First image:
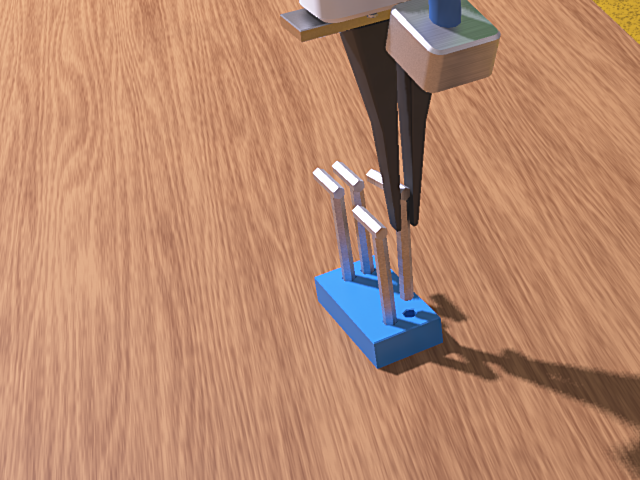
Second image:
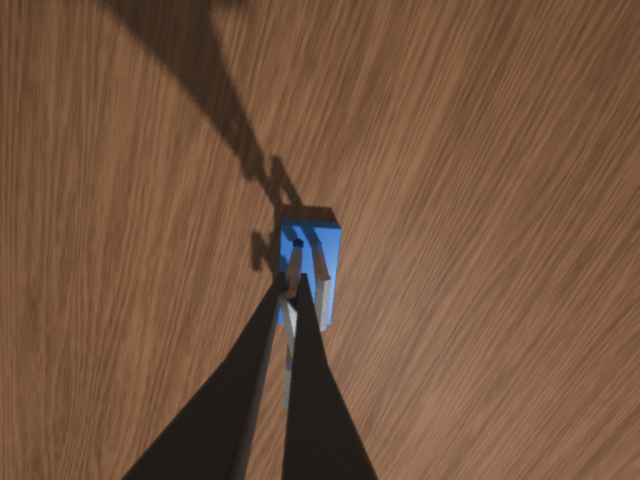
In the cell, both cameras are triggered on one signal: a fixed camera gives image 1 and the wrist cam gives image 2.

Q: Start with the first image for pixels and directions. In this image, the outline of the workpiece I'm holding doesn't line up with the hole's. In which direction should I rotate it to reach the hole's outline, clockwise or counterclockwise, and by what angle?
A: Clockwise, 13°.
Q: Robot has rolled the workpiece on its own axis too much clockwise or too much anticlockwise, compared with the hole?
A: anticlockwise
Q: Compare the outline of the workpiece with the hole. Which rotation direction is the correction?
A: Clockwise
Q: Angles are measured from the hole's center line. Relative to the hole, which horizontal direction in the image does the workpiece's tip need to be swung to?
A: Right
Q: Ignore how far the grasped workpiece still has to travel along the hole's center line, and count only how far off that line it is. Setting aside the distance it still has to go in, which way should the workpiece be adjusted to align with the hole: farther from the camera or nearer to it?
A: Nearer
